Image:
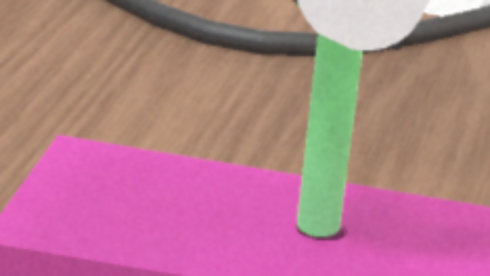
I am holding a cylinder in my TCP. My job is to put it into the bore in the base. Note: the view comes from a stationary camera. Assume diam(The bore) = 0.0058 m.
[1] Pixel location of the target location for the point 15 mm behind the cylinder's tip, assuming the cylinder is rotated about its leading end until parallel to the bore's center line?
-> (333, 108)
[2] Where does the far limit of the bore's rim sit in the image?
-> (322, 219)
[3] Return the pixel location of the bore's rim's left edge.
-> (297, 226)
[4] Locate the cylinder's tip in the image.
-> (318, 225)
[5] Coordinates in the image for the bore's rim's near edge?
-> (319, 239)
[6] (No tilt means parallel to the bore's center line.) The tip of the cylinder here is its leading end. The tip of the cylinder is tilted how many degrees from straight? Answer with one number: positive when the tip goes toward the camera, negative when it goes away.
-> -12°
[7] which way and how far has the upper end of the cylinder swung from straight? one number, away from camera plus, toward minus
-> -12°
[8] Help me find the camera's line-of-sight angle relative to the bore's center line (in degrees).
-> 65
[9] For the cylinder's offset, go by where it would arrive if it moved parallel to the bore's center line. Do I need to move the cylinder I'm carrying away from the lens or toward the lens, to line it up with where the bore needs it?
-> I need to move it away from the lens.
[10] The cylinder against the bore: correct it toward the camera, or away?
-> away
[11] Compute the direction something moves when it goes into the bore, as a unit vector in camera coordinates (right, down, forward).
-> [-0.13, 0.90, 0.41]
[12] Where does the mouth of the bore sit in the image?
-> (321, 229)
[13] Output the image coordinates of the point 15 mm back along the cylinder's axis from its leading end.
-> (330, 121)
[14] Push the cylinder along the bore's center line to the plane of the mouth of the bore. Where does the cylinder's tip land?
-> (317, 233)
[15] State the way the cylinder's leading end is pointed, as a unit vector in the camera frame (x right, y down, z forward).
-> [-0.12, 0.80, 0.59]
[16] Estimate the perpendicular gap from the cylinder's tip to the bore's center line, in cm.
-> 0.14
